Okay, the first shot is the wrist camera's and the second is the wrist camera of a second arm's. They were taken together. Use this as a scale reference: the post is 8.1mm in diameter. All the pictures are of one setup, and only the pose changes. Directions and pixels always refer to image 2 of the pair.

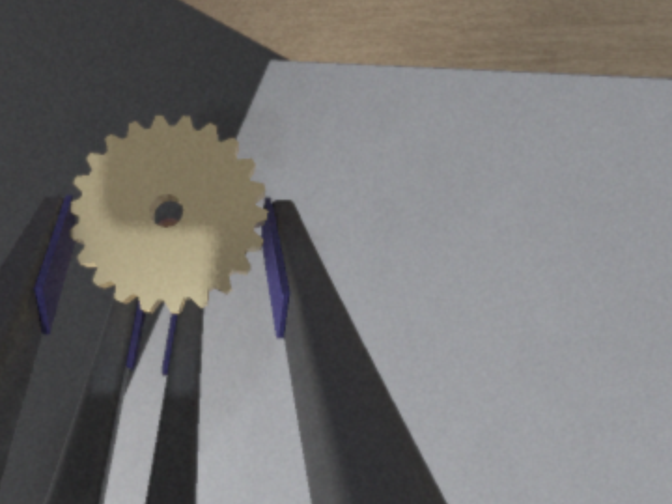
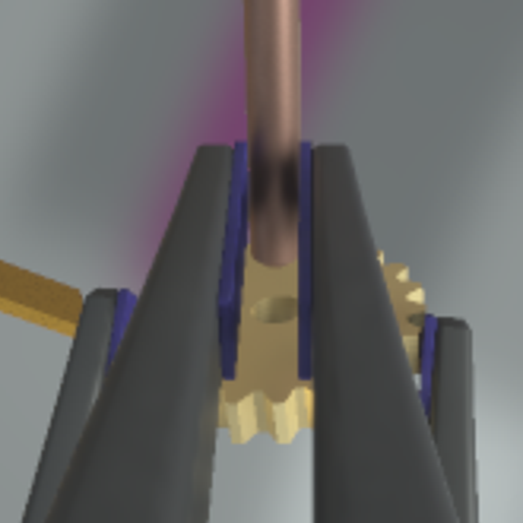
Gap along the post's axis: 11 mm

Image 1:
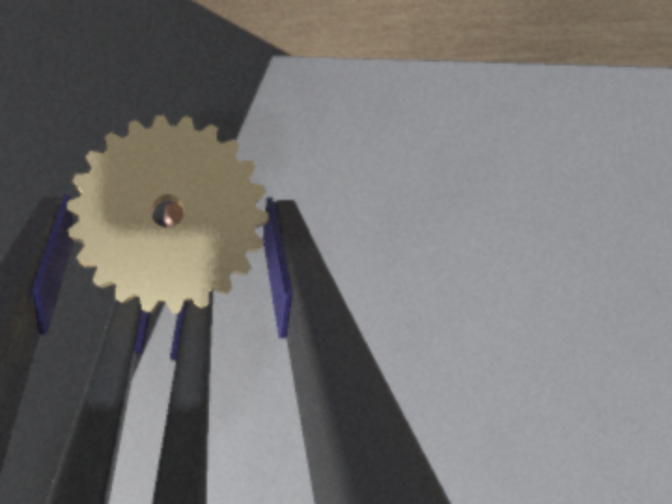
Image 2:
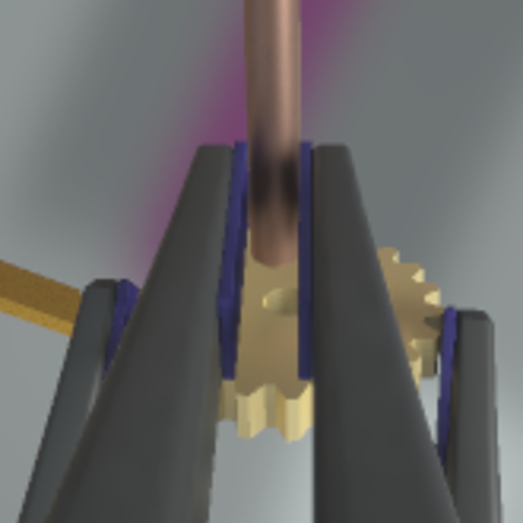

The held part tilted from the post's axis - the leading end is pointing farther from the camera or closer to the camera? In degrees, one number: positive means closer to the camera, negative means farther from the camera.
0
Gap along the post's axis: 6 mm

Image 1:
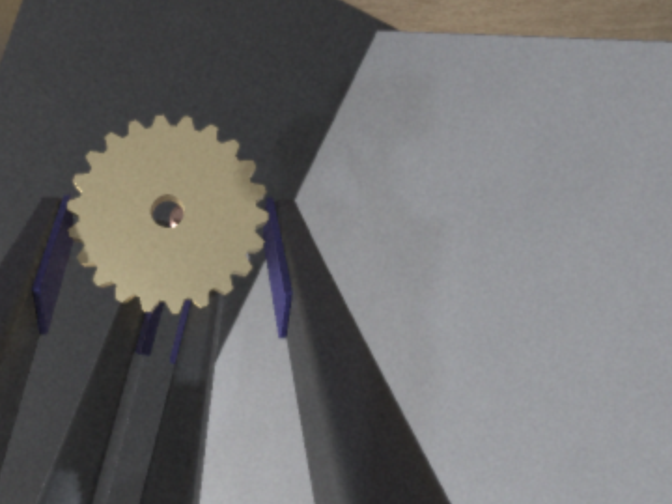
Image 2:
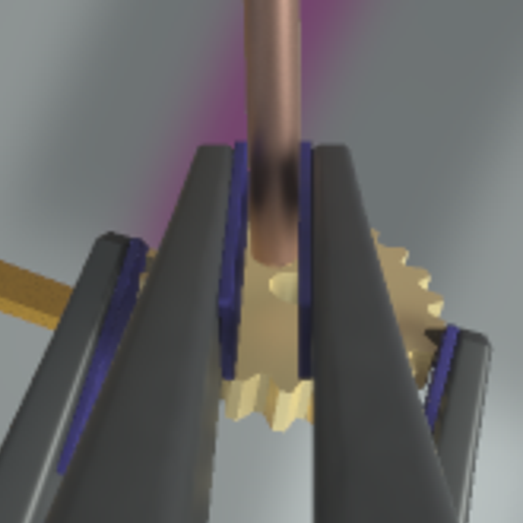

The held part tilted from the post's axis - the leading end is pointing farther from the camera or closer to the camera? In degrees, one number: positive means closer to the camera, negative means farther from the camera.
5
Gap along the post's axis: 5 mm
